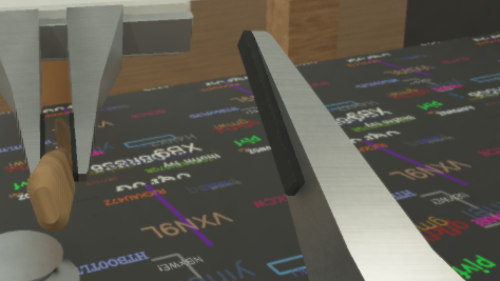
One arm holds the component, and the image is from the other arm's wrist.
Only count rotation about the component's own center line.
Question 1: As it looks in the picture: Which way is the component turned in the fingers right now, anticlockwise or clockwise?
Anticlockwise
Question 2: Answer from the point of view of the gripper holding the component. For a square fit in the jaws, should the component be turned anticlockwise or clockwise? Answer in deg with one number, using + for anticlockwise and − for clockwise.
17
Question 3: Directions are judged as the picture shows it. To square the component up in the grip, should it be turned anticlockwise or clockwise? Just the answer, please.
Clockwise
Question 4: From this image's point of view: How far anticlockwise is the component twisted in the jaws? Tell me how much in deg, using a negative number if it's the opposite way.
17
